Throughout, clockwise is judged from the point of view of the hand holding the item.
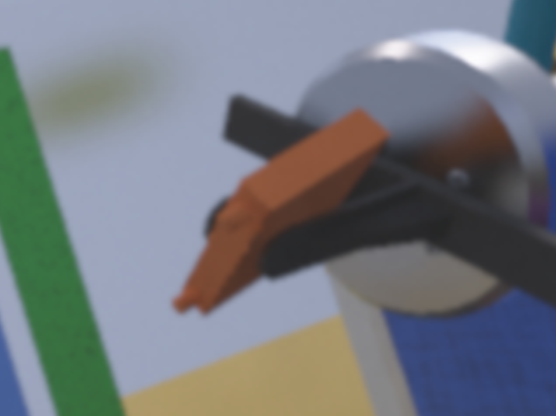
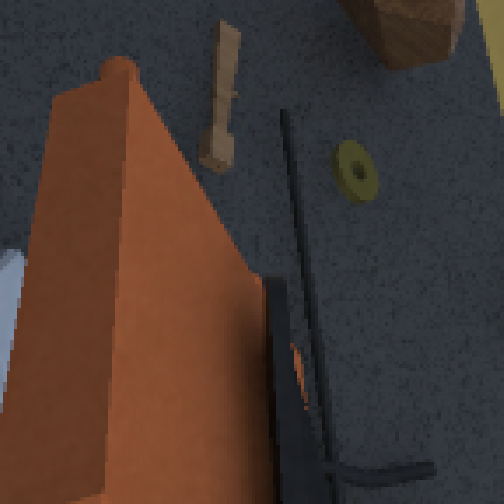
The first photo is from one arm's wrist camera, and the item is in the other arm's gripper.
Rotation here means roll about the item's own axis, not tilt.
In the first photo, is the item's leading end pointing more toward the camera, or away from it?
toward
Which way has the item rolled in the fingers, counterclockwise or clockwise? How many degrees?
counterclockwise, 23.6 degrees
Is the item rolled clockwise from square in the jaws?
no
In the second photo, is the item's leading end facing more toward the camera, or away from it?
away
